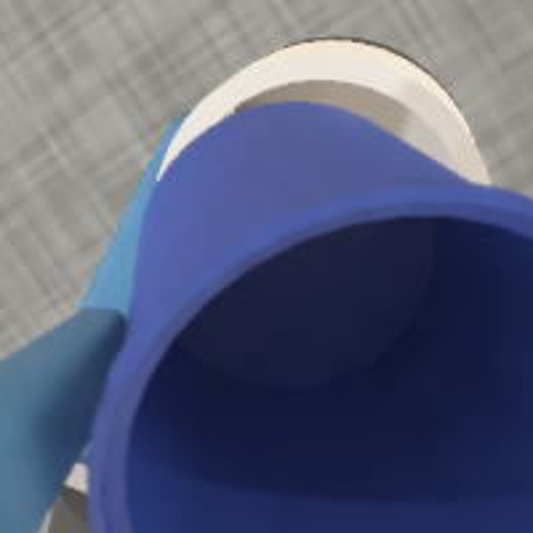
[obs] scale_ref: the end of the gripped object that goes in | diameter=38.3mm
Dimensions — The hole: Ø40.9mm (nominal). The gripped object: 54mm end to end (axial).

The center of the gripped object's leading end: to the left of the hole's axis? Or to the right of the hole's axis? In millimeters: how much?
left, 2.6 mm

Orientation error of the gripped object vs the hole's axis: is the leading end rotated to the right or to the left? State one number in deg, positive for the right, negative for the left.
-14
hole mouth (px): (322, 227)
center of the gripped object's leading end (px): (292, 253)
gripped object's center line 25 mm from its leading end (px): (330, 333)
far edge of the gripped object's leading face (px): (253, 388)
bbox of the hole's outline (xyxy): [178, 79, 470, 362]
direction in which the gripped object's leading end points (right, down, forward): [-0.25, -0.23, 0.94]
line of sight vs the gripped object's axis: 20°
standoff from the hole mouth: 12.8 mm
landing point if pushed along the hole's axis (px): (303, 225)
